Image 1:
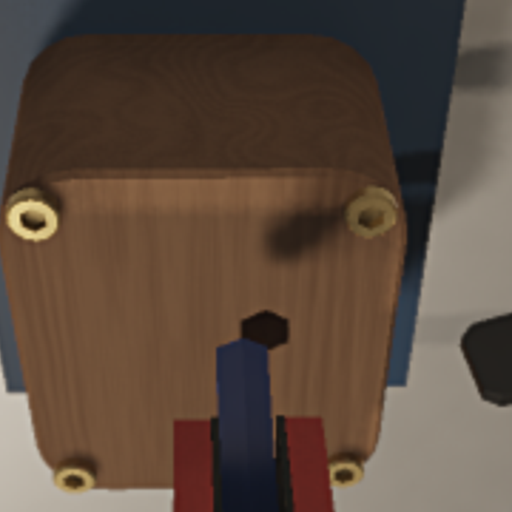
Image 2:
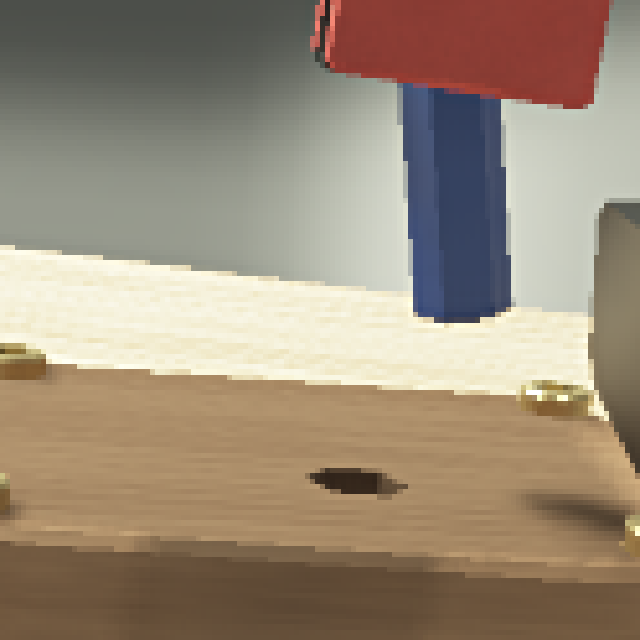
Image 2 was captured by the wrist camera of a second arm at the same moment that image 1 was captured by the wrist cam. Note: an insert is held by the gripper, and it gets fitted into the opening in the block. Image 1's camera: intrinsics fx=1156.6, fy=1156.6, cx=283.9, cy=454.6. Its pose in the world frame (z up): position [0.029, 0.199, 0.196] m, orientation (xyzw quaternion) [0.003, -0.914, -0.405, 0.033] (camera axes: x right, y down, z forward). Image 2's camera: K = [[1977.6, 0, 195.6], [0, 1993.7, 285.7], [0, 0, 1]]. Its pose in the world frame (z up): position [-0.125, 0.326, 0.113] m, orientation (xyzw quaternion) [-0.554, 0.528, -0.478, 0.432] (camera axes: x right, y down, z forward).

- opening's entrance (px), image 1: [265, 331]
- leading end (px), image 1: [241, 354]
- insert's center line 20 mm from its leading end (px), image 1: [248, 487]
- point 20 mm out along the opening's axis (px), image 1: [272, 434]
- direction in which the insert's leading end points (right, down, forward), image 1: [-0.06, -0.84, 0.54]
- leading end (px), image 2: [463, 314]
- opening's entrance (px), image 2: [358, 481]
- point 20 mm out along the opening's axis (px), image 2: [381, 221]
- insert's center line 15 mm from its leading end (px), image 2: [451, 120]
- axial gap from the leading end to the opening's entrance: 12.7 mm
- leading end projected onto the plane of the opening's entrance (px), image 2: [448, 474]
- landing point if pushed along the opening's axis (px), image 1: [238, 290]
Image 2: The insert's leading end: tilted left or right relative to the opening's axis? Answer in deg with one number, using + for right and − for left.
9
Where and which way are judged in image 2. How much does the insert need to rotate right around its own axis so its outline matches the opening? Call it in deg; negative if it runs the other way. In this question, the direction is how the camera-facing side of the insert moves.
0
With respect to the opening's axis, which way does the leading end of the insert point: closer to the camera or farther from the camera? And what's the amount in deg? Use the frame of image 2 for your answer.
farther, 2°
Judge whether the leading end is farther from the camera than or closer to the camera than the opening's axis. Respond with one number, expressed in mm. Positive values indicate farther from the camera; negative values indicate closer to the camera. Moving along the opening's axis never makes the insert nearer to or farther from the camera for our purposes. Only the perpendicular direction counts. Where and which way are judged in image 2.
4.8
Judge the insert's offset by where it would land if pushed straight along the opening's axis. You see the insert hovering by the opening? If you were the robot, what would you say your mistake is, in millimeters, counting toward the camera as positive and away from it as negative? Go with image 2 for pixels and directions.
-4.8 mm
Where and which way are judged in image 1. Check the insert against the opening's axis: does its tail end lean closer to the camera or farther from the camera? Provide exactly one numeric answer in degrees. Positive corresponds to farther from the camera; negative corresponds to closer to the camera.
9
